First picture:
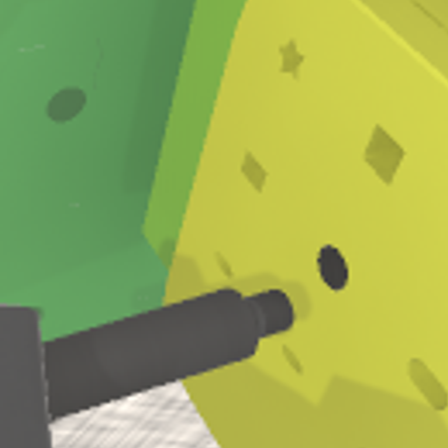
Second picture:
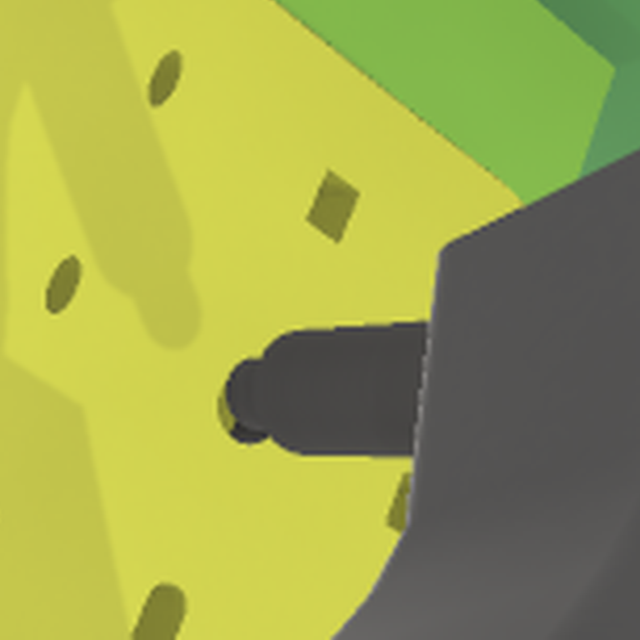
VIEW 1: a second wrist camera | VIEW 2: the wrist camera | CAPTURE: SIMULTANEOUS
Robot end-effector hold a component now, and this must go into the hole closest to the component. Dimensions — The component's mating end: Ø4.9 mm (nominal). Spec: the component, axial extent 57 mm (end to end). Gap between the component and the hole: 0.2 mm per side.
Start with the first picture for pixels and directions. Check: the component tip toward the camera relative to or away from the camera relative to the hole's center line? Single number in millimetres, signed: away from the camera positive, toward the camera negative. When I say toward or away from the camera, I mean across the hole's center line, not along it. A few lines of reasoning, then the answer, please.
The first picture: tip at (281, 309), hole at (332, 268)
The second picture: tip at (255, 393), hole at (249, 407)
Let g be the gap along the axis, d the offset away from the first picture's camera, and s the offset downward in the first picture
s ≈ 2.9 mm
In the first picture it looks 6.4 mm out along the axis: 0.83 g + 0.56 d - 0.01 s = 6.4
In the second picture it looks -0.9 mm across the axis (down is positive): -0.89 d + 0.45 s = -0.9
Solving: g = 6.1 mm, d = 2.5 mm
Final answer: 2.5
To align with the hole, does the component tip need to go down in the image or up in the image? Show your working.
Tip at (281, 309), hole at (332, 268)
Gap along the axis ≈ 6.1 mm
Pushed straight in, it lands at (327, 296)
Its miss has a component of 26.1 px down in the image
Scale that way ≈ 8.89 px/mm
Offset = 26.1 / 8.89 = 2.9 mm
Final answer: up
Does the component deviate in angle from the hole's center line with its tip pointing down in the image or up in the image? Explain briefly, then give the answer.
Tip at (281, 309)
20 mm back along its center line: (122, 358)
If it were straight, that would be at (122, 353)
The difference has a component of 5.0 px down in the image
At about 9.35 px/mm, that's 5.0 / 9.35 = 0.5 mm
Its back end leans asin(0.5 / 20) = 1° that way, so its tip points up in the image
Final answer: up
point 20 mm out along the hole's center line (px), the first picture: (174, 310)
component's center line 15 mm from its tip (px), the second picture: (396, 390)
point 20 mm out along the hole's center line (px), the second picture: (439, 404)
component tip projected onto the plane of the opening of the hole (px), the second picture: (203, 394)
